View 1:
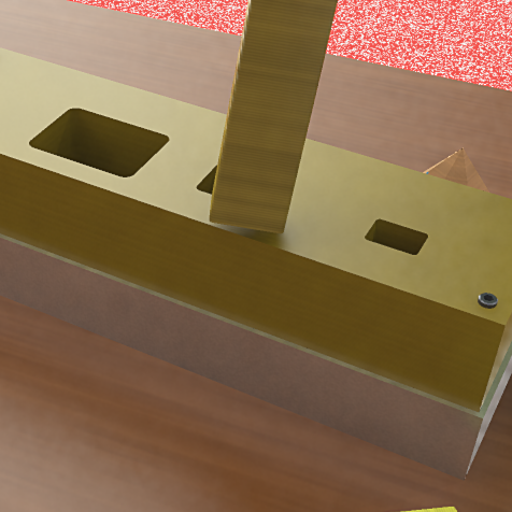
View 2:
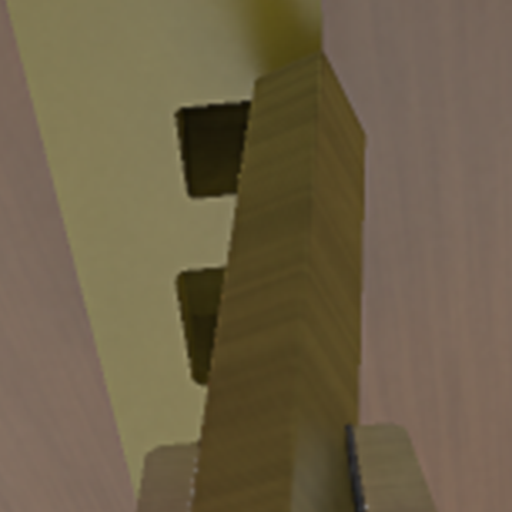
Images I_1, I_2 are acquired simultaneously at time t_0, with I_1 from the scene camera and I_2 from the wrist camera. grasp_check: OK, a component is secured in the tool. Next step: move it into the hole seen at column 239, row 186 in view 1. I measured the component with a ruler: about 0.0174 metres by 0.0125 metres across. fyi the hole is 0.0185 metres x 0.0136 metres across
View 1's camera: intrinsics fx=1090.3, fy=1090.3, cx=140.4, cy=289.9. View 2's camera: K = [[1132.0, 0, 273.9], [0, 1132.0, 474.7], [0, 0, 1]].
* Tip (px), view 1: (246, 214)
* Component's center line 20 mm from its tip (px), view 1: (263, 137)
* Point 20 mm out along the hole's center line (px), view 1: (245, 116)
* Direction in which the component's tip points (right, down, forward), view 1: [-0.13, 0.82, 0.56]
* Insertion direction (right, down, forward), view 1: [-0.01, 0.77, 0.64]
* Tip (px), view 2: (310, 110)
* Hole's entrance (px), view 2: (220, 151)
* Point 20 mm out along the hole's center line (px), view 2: (226, 225)
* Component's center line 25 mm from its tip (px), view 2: (303, 199)
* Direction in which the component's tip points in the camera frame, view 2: [0.07, -0.74, 0.67]
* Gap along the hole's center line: 4.2 mm
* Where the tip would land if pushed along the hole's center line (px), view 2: (308, 95)
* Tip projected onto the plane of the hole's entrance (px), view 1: (245, 229)
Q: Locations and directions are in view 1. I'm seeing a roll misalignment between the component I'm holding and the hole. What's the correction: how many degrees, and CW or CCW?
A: 23° CW
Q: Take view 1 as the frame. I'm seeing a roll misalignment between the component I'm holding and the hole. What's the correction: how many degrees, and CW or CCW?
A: 23° CW
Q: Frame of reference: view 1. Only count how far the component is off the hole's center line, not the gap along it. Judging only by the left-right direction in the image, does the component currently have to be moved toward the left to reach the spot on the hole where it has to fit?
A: Yes
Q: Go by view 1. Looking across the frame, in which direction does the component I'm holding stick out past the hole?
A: To the right.
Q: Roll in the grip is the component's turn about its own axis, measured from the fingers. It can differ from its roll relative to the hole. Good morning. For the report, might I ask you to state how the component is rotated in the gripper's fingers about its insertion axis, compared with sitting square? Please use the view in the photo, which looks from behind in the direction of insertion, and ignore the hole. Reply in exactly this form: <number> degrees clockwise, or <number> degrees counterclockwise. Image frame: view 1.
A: 23 degrees counterclockwise
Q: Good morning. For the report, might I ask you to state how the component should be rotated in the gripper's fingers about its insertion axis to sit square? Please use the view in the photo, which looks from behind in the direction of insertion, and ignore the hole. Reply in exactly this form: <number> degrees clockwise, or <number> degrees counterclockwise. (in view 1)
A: 23 degrees clockwise
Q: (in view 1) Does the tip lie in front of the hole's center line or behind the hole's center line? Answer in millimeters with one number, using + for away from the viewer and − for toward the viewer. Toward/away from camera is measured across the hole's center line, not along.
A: -17.8
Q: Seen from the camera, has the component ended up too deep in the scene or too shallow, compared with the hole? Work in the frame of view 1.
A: Too shallow
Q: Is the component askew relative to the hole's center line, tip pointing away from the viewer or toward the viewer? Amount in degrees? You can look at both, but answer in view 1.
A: 6° toward
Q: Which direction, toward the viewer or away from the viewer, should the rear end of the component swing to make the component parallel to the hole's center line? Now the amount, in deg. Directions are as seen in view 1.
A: 6° toward
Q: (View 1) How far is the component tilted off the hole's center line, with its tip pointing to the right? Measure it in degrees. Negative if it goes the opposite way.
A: -6
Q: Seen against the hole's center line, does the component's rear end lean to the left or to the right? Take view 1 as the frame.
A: Right
